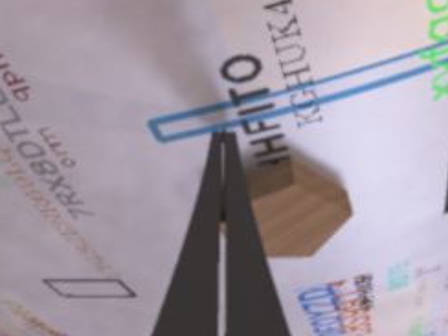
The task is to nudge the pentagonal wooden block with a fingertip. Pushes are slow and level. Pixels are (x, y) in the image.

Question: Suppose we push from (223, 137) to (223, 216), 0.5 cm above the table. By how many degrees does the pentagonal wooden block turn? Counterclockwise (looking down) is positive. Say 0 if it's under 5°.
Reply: 31

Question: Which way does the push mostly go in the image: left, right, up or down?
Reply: down
